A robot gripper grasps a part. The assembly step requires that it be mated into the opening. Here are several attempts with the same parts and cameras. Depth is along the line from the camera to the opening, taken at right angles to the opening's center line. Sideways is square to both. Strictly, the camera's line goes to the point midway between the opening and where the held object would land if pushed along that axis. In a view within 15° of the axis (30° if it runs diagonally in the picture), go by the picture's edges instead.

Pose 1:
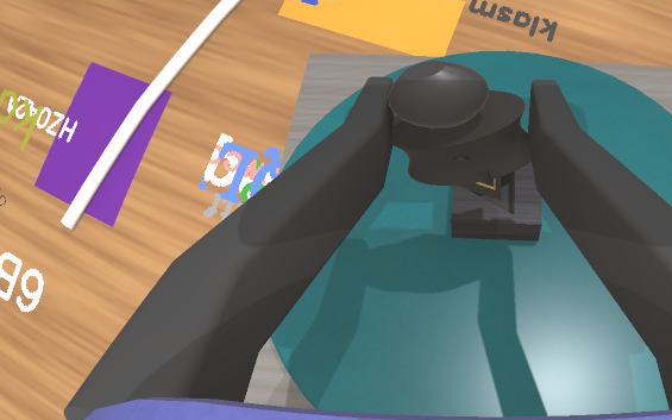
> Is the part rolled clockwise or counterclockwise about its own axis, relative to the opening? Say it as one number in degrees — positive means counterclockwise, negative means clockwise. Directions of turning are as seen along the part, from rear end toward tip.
+2
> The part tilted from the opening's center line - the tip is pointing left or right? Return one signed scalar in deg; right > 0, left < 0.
+18
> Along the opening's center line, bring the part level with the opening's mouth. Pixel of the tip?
[481, 219]
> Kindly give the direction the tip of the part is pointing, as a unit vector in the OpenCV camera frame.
[0.32, 0.58, 0.75]

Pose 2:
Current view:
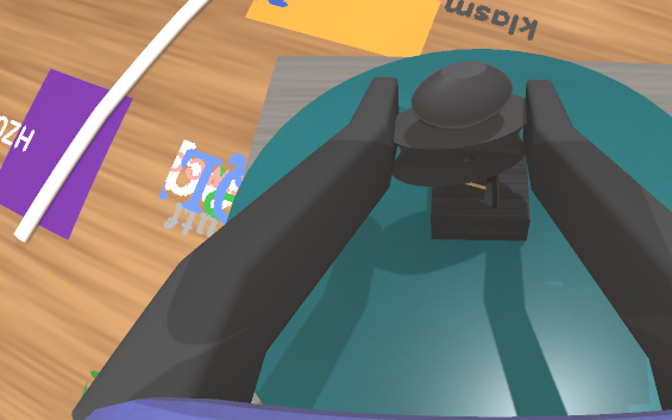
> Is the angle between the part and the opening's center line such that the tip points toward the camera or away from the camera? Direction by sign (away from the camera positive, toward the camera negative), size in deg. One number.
+6
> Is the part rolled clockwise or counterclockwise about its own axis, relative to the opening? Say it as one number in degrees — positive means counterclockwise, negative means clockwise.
+14
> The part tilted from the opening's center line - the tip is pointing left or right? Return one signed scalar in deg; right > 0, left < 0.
-1
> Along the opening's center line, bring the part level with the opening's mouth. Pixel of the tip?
[458, 192]
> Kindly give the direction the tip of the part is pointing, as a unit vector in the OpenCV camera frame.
[-0.02, 0.59, 0.81]

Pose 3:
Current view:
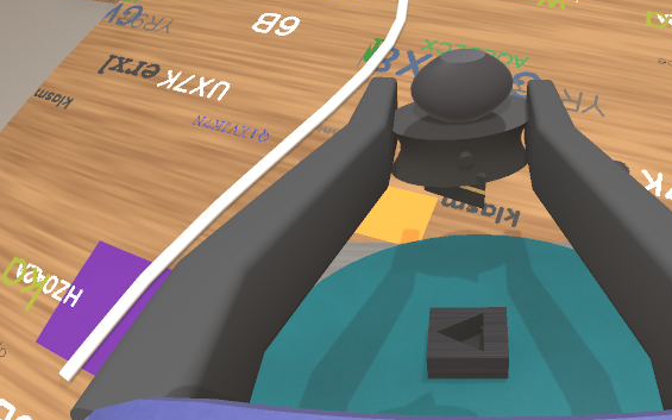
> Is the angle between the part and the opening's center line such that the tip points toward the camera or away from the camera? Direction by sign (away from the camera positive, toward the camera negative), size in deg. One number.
+17
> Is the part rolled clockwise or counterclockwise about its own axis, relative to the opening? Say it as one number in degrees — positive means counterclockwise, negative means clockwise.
+9
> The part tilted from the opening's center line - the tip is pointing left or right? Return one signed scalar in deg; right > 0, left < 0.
-1
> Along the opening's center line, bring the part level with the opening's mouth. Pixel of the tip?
[463, 355]
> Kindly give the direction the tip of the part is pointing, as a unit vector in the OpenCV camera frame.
[-0.01, 0.71, 0.71]

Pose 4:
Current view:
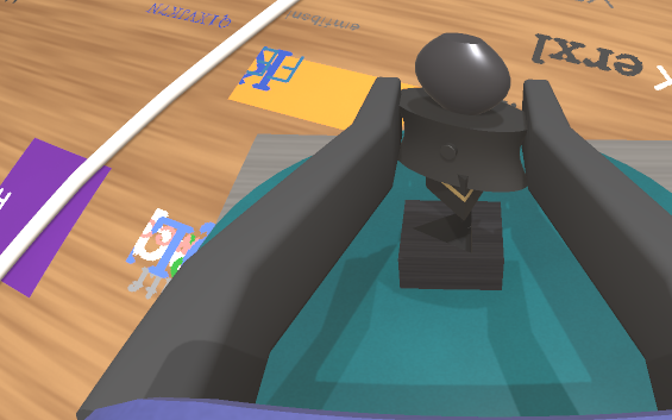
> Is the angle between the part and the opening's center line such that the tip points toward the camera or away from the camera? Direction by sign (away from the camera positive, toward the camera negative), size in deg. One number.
0
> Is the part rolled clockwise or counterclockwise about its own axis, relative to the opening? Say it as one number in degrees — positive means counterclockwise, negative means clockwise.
-23
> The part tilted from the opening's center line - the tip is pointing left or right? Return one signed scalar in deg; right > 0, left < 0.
0
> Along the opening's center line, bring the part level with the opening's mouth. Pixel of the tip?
[459, 228]
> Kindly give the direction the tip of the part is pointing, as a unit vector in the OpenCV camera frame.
[-0.01, 0.85, 0.53]

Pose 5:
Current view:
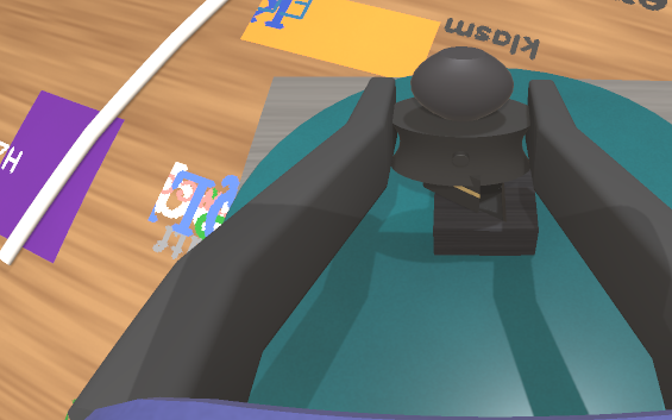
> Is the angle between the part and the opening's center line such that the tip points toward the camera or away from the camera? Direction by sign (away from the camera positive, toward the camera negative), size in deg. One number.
0
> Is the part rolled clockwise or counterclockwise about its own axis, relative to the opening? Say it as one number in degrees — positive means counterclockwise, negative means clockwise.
-1
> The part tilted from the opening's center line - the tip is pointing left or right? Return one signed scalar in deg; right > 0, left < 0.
0
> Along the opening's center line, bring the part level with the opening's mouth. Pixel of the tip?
[459, 193]
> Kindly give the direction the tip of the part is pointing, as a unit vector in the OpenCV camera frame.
[-0.01, 0.73, 0.69]

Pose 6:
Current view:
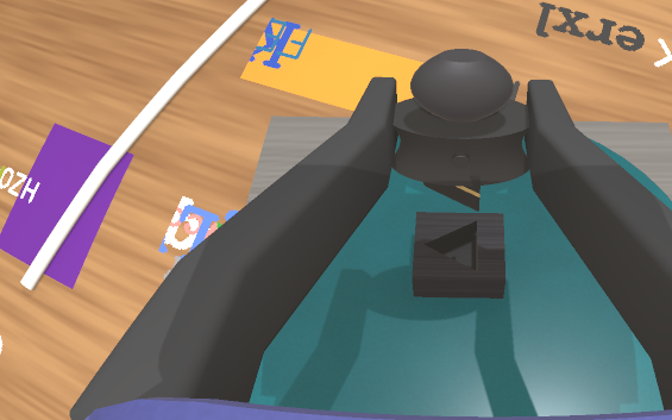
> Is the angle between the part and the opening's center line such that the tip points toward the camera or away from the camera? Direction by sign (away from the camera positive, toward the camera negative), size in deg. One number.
0
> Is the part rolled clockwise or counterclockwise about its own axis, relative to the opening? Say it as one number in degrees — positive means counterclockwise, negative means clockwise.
0
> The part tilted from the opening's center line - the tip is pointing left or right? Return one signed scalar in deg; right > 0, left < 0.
0
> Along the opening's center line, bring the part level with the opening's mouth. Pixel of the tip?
[459, 245]
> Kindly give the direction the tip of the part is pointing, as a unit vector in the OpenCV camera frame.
[-0.01, 0.71, 0.71]

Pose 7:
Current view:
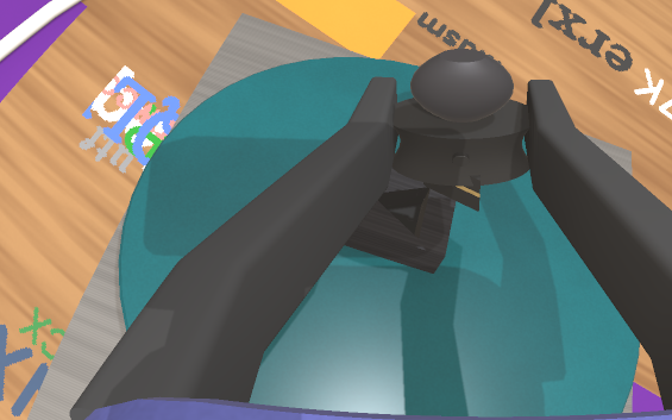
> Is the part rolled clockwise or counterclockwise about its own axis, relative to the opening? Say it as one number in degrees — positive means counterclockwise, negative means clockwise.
+8
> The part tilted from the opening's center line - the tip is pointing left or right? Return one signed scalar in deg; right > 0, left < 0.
+18
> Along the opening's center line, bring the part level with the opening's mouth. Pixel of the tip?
[443, 215]
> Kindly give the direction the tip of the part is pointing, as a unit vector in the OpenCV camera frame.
[-0.01, 0.71, 0.71]

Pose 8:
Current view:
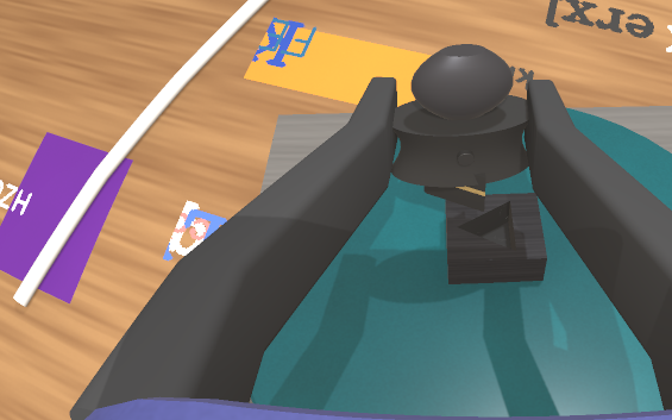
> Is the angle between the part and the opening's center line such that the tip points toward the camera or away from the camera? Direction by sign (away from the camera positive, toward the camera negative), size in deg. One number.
0
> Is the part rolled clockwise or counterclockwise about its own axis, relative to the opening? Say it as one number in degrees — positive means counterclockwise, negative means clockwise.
+5
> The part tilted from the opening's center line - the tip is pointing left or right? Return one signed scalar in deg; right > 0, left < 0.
0
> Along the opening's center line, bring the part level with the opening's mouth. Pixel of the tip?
[460, 228]
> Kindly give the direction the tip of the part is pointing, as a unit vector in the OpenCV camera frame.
[0.00, 0.75, 0.66]
